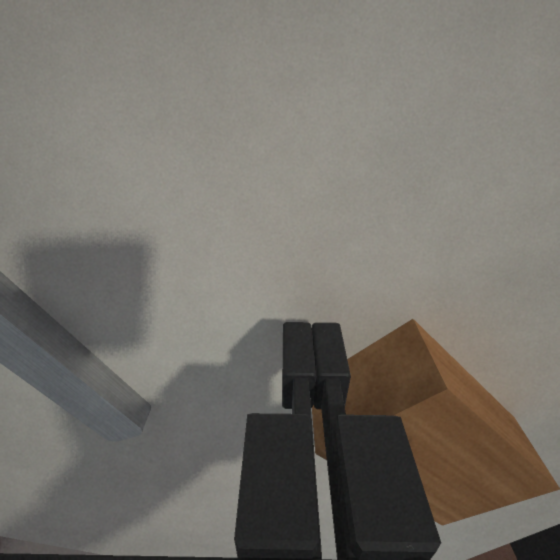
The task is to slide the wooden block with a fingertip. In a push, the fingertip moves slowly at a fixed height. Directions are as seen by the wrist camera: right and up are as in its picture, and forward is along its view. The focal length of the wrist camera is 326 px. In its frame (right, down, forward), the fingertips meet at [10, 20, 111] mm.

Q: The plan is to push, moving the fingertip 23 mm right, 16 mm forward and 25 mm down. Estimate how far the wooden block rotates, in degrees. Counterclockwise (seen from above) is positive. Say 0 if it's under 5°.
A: 0
